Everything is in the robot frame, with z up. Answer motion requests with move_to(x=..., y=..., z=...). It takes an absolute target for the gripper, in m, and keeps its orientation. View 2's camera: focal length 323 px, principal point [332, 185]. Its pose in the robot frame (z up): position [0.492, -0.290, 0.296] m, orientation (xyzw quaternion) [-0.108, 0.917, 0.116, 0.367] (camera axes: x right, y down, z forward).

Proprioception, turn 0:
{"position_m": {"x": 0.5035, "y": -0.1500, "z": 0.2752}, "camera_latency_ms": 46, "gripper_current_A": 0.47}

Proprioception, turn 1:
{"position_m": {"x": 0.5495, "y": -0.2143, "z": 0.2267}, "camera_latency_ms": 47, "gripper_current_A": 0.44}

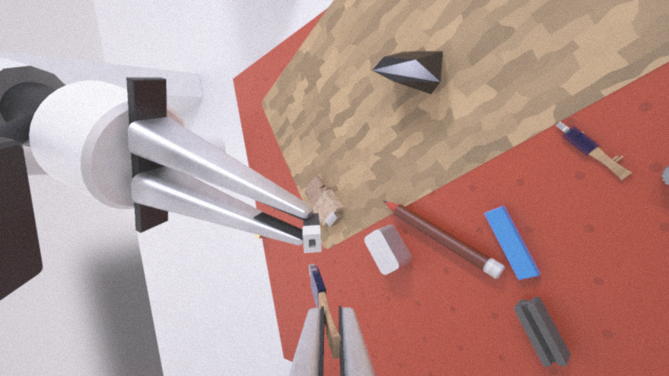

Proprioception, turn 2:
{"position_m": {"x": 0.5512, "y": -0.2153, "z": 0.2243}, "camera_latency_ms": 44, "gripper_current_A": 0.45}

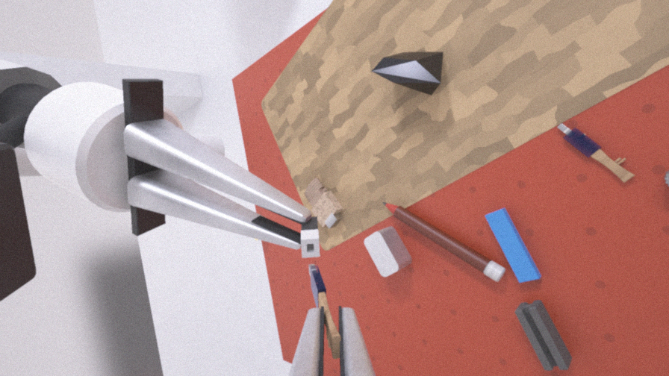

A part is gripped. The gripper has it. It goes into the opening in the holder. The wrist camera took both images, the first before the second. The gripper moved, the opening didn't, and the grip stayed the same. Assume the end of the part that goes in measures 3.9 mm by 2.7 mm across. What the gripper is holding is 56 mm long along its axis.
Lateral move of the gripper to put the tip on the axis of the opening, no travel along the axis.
move_to(x=0.5522, y=-0.2251, z=0.2254)
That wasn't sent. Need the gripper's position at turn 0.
{"x": 0.5035, "y": -0.1500, "z": 0.2752}
